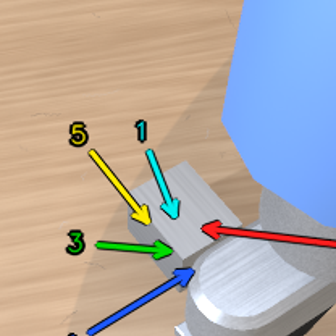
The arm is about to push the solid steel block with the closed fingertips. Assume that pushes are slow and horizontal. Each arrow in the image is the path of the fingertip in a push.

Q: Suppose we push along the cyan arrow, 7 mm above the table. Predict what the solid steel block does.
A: It slides along with almost no turn.
